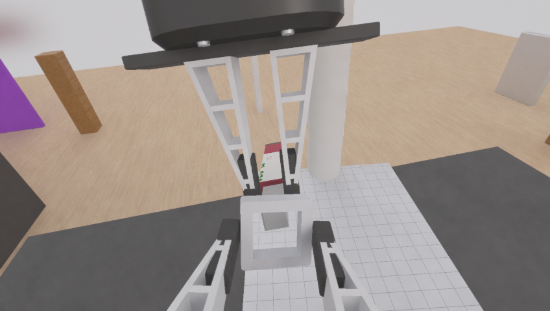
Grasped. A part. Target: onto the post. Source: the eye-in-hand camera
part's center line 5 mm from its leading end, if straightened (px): (274, 232)

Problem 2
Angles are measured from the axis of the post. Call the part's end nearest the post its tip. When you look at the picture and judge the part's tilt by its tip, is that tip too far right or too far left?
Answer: The tip is too far left.

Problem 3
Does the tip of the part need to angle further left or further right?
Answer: Further right

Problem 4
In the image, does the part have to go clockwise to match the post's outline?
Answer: No.
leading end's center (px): (274, 227)
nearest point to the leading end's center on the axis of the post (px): (274, 229)

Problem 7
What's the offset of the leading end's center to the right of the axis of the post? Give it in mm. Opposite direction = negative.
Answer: 0
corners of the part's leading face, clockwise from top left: (240, 195), (308, 193), (306, 255), (241, 260)
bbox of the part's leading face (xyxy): [240, 193, 308, 260]
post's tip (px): (274, 219)

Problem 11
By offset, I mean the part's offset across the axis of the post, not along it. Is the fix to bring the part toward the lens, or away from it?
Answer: Away from the lens, 1 mm.

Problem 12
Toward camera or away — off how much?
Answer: 1 mm toward the camera.
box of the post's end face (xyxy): [262, 208, 286, 230]
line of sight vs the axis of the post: 31°

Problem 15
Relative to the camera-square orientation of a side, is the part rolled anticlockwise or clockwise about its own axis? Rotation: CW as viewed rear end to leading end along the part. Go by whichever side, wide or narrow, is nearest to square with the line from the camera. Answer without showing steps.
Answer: clockwise
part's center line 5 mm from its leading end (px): (276, 231)
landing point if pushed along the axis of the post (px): (275, 217)
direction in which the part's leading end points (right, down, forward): [-0.14, -0.17, 0.98]

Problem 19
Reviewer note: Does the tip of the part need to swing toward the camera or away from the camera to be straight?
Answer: The tip needs to swing 7° toward the camera.

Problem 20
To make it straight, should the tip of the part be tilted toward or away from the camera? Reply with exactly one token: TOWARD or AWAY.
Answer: TOWARD
